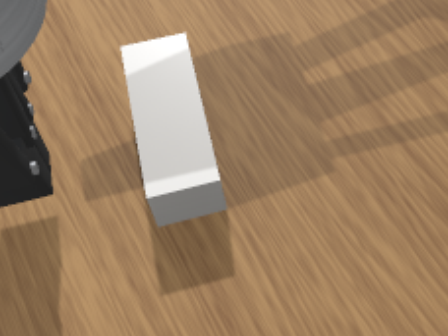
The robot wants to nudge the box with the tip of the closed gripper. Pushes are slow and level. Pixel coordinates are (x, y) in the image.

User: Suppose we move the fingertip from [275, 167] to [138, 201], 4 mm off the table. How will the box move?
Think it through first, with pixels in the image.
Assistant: In the image, it goes mostly left.
The center of mass is at [172, 125]. Projected to the push's height, it's at [175, 135].
The push's line passes below the center of mass.
Pushing left, below the center of mass, turns it clockwise.
Answer: It slides, and turns clockwise by about 50° (seen from above).
